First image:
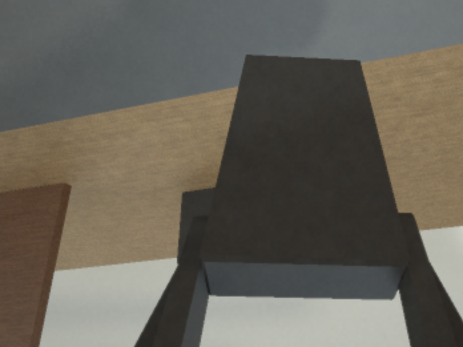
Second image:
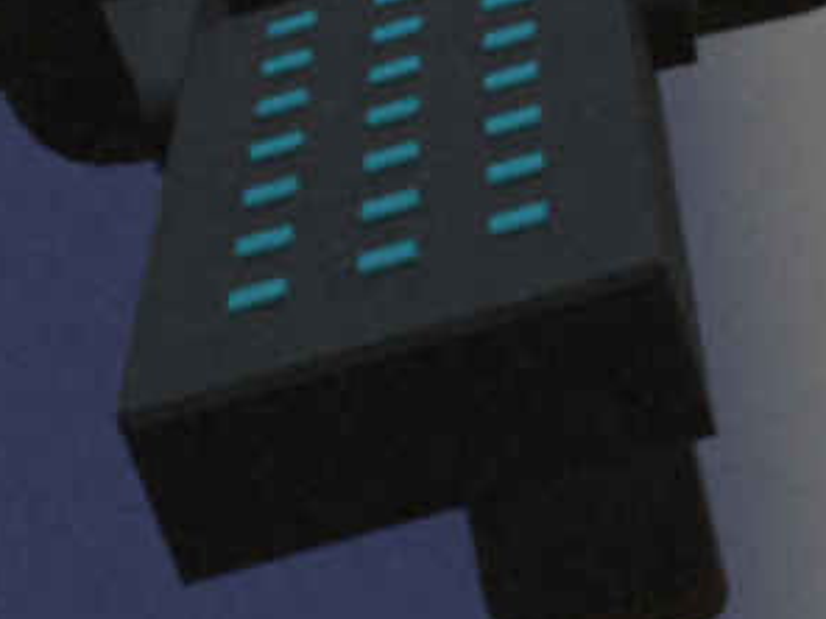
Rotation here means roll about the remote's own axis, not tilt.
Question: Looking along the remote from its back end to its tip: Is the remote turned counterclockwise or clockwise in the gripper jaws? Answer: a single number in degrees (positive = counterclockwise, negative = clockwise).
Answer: -4.0
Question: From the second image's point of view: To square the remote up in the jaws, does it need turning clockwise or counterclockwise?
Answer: Clockwise
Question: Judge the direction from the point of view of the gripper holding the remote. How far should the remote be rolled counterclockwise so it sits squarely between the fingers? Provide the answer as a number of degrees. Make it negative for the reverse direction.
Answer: +4.0
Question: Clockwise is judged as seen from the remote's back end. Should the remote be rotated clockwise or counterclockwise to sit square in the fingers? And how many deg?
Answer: Counterclockwise, 4.0°
